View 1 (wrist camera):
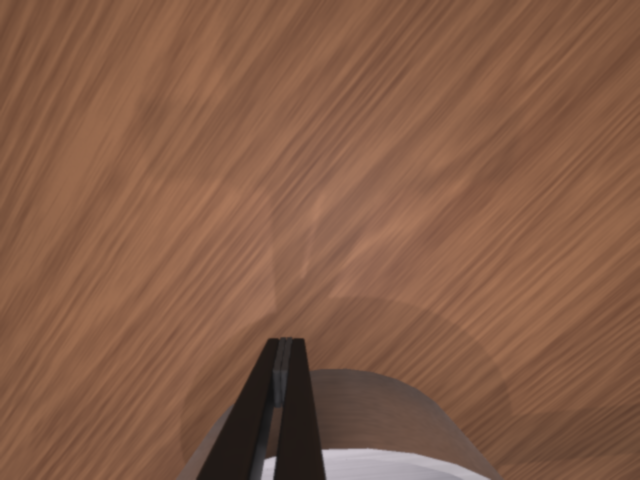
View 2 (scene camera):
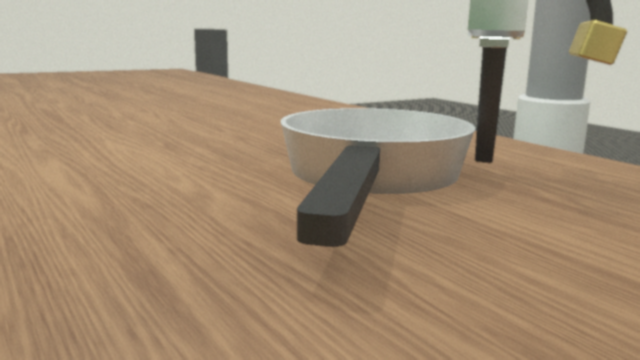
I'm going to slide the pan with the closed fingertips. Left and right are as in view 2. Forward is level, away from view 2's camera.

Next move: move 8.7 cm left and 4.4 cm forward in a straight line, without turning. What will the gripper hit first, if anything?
The pan
